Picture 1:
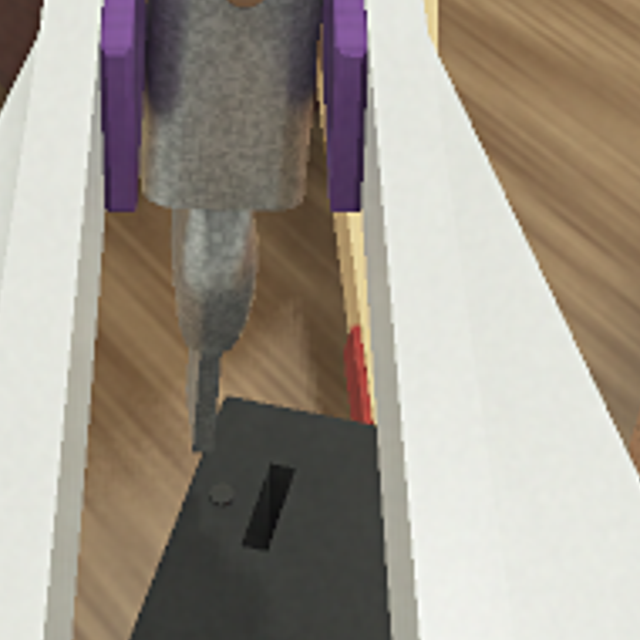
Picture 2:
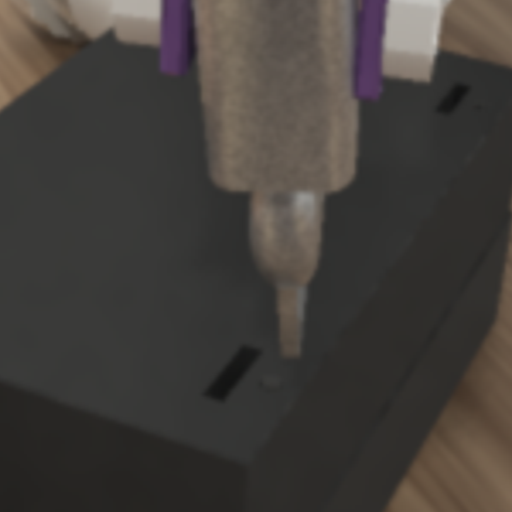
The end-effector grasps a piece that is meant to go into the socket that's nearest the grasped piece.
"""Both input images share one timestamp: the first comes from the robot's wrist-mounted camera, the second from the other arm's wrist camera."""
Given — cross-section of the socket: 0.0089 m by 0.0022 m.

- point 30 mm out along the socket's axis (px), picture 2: (252, 93)
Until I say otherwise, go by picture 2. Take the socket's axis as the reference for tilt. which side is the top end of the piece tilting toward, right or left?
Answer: left
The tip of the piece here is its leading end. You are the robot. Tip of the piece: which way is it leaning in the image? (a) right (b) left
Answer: a
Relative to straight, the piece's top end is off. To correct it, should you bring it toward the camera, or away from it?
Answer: away
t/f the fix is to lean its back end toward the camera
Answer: false
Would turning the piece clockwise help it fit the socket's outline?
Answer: Yes.
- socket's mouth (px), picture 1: (268, 506)
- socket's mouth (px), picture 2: (233, 372)
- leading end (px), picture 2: (294, 324)
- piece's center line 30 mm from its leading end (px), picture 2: (281, 67)
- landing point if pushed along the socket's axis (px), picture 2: (287, 391)
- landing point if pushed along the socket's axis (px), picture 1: (200, 490)
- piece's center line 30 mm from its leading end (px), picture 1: (227, 74)
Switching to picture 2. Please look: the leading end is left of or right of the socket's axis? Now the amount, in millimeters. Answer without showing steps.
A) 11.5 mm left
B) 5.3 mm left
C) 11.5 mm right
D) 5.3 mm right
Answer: D
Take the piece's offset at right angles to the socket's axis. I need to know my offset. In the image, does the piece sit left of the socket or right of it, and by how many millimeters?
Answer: Right of it, 5.3 mm
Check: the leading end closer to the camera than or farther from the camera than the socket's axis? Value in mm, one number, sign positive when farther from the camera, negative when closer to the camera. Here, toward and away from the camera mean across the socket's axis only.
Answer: -2.3
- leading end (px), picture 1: (199, 422)
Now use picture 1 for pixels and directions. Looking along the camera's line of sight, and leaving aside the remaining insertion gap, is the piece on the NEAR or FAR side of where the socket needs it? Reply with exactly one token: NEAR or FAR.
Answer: FAR
